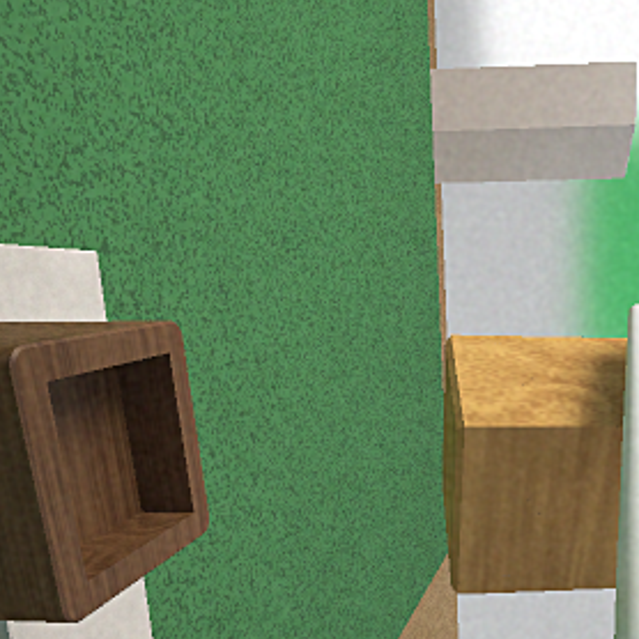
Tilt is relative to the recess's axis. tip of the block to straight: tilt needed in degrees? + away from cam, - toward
+15°
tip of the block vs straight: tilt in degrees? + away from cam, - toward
-15°
